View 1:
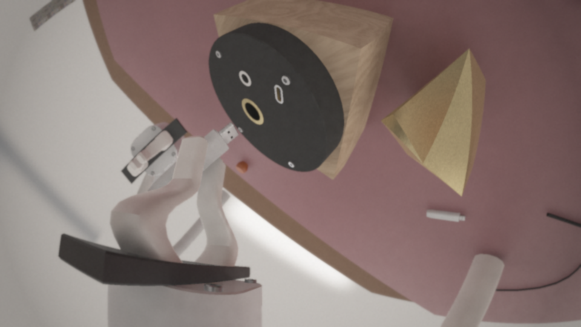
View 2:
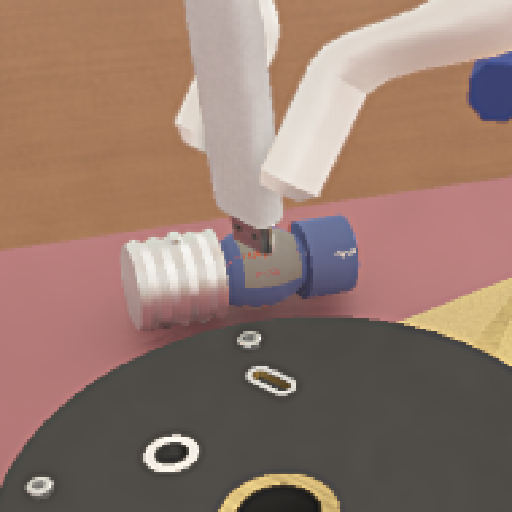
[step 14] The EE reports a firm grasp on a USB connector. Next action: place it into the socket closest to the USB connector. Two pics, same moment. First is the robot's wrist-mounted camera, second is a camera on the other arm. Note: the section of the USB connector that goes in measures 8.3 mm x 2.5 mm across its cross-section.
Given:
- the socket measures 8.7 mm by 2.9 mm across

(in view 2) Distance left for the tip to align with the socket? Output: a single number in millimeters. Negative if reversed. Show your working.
Tip at [253, 243], socket at [271, 380]
Gap along the axis ≈ 27.7 mm
Pushed straight in, it lands at [271, 380]
Its miss has a component of 0.2 px right
Scale that way ≈ 5.6 px/mm
Offset = 0.2 / 5.6 = 0.0 mm
Answer: 0.0

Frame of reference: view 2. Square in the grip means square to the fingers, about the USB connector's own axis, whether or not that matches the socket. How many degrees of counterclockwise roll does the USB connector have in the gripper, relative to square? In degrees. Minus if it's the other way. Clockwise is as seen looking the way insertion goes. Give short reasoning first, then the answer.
Across its tip, its midline runs from [248, 248] to [258, 239]
Square in the fingers, that would run from [248, 247] to [259, 239]
So it's rolled about 2° counterclockwise
Answer: 2

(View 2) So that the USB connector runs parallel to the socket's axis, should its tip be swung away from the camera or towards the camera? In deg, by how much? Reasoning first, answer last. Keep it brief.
If it were straight, the USB connector would be seen about 60° from end-on
It's seen about 49° from end-on
Its tail end leans 60 - 49 = 11° towards the camera, so its tip points away from the camera
Answer: Towards, 11 deg
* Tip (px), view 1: [234, 128]
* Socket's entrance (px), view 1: [278, 94]
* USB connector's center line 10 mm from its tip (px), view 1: [216, 143]
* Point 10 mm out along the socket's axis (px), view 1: [264, 105]
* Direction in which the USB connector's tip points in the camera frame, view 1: [0.72, -0.65, 0.24]
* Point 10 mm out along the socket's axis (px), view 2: [265, 334]
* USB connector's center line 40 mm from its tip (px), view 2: [224, 17]
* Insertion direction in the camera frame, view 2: [0.11, 0.72, 0.69]
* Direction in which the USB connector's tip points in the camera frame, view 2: [0.09, 0.58, 0.81]
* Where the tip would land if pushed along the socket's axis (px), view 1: [278, 94]
